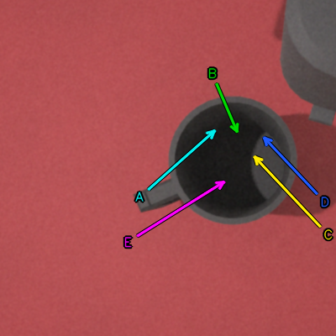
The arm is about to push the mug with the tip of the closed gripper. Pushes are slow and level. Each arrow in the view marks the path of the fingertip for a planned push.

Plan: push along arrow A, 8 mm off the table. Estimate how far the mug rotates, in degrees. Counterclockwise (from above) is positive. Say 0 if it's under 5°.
-37
